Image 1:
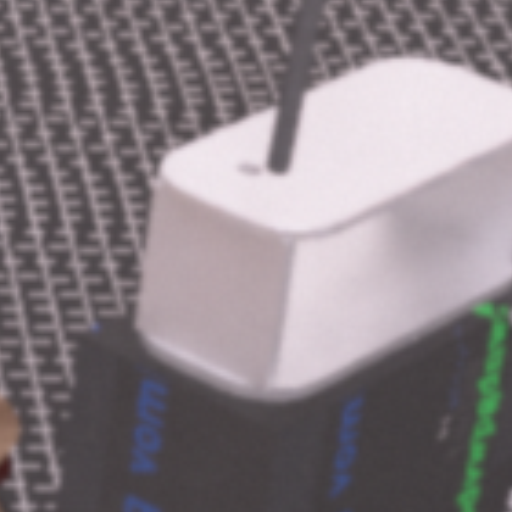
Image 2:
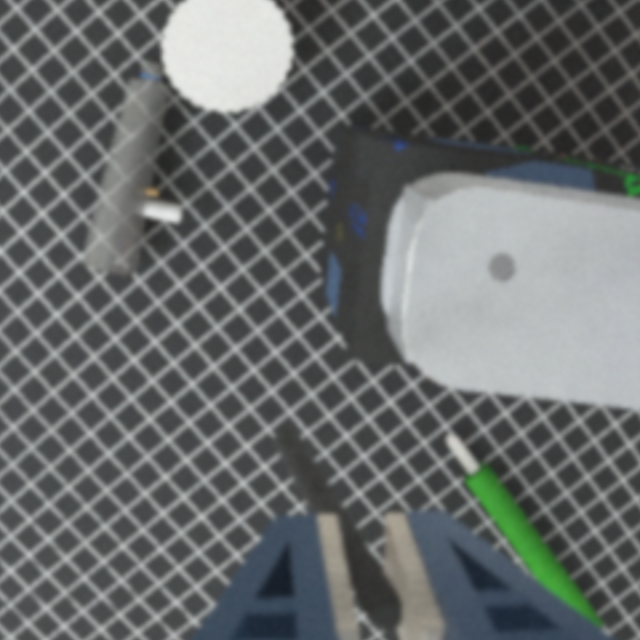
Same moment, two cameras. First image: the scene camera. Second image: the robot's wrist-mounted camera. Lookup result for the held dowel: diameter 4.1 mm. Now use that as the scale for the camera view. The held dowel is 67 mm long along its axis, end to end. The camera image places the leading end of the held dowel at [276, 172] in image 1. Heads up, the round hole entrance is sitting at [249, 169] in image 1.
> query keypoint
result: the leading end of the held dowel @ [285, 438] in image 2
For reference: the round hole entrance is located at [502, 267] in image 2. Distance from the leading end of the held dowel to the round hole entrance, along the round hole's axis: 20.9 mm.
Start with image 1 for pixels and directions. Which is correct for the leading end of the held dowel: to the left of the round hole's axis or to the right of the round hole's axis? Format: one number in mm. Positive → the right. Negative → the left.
4.6

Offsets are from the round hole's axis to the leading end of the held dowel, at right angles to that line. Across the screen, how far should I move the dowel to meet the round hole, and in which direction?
4.6 mm to the left

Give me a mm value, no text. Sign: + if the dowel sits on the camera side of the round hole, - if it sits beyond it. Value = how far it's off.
44.3

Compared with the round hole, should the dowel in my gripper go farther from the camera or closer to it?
It should go farther from the camera.

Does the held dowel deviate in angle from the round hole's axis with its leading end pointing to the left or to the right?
Left

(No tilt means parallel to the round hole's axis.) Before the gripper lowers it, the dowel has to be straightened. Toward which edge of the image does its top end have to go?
Left

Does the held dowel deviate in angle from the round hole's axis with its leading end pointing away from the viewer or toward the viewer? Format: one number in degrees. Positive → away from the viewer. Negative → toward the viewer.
-7
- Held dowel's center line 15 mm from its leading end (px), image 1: [294, 87]
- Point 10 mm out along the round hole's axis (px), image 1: [256, 118]
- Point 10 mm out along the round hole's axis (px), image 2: [514, 276]
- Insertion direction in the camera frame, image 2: [-0.03, -0.34, 0.94]
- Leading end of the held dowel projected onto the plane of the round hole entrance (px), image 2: [282, 403]
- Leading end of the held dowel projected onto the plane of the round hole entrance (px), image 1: [260, 284]

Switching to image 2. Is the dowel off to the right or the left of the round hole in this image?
The left

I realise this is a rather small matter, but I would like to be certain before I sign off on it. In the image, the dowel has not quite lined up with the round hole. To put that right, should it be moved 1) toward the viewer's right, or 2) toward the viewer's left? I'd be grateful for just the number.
1
